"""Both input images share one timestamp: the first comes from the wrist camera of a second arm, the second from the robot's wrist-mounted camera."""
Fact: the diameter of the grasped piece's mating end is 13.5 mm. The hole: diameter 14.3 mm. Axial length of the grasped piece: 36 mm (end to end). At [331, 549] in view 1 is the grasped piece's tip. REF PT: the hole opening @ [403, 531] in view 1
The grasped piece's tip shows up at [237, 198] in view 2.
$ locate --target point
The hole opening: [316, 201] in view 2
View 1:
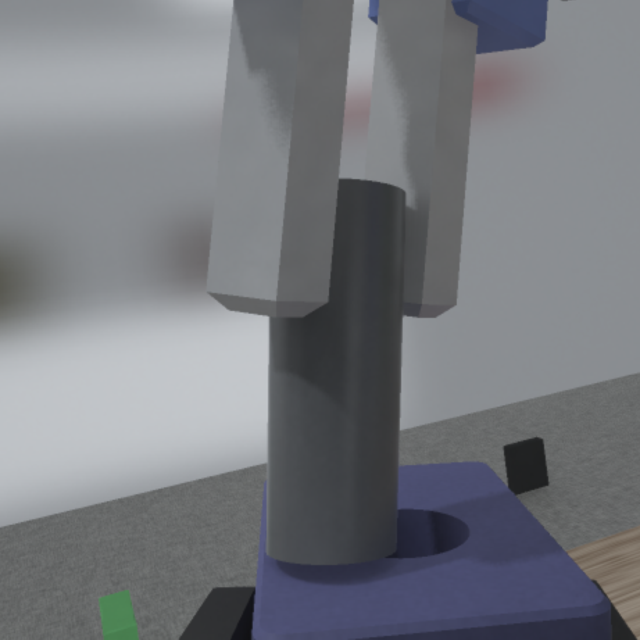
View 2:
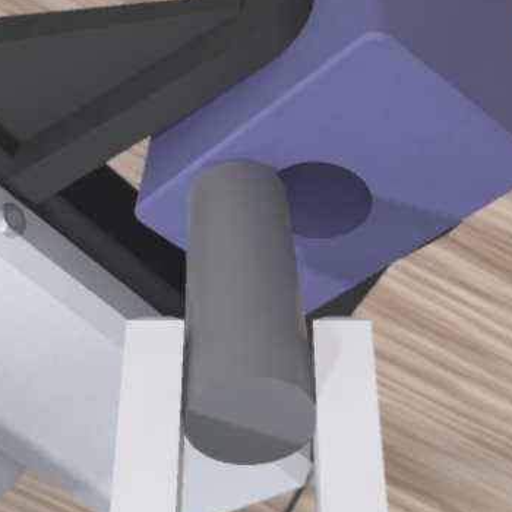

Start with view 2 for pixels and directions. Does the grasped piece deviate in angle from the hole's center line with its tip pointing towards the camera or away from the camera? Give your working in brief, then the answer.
Tip at [237, 198]
30 mm back along its center line: [248, 380]
If it were straight, that would be at [212, 395]
The difference has a component of 15.7 px towards the camera
At about 5.35 px/mm, that's 15.7 / 5.35 = 2.9 mm
Its rear end leans asin(2.9 / 30) = 6° that way, so its tip points away from the camera
Answer: away
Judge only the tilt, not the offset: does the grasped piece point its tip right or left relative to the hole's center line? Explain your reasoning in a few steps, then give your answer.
Tip at [237, 198]
30 mm back along its center line: [248, 380]
If it were straight, that would be at [212, 395]
The difference has a component of 35.2 px right
At about 9.12 px/mm, that's 35.2 / 9.12 = 3.9 mm
Its rear end leans asin(3.9 / 30) = 7° that way, so its tip points left
Answer: left
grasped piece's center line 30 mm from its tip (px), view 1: [337, 247]
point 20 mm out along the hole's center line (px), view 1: [401, 345]
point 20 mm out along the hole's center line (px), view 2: [309, 325]
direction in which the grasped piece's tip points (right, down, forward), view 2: [-0.05, -0.60, 0.80]
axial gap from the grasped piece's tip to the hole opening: 1.1 mm
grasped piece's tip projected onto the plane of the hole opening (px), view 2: [238, 192]
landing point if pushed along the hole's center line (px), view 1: [331, 560]
